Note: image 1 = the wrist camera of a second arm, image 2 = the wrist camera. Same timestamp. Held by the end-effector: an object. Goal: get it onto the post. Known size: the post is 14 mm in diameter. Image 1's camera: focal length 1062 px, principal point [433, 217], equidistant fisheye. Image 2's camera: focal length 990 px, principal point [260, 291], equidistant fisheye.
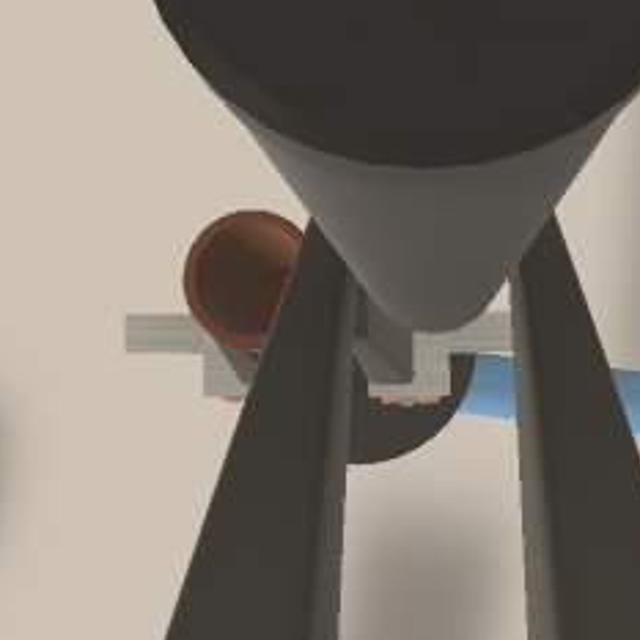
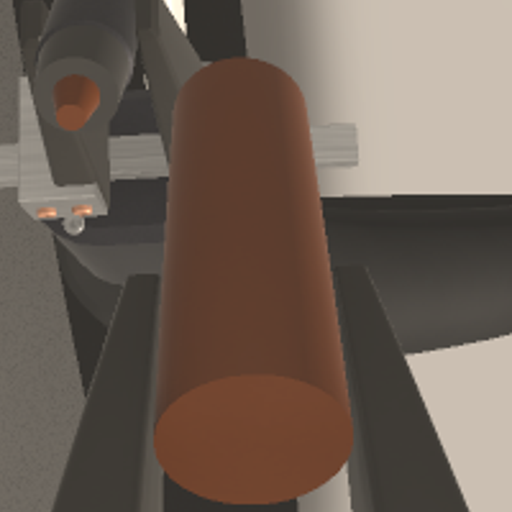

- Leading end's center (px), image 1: [250, 278]
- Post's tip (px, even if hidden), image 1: [433, 278]
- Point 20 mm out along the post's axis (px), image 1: [433, 292]
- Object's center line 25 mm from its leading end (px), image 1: [279, 295]
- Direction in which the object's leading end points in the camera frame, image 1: [0.00, -0.16, -0.99]
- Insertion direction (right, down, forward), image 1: [0.00, -0.16, -0.99]
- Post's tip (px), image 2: [71, 117]
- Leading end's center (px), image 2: [240, 115]
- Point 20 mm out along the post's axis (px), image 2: [51, 201]
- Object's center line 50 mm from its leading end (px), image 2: [251, 384]
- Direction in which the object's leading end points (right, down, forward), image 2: [-0.04, -0.65, 0.76]
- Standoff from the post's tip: 3 mm
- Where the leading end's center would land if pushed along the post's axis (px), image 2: [239, 105]
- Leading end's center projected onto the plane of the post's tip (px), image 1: [246, 276]

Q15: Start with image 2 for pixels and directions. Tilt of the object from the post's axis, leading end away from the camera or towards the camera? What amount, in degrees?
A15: 0 degrees

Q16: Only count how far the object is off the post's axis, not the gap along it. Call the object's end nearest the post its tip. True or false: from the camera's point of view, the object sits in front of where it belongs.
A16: True

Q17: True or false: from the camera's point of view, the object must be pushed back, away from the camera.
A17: True
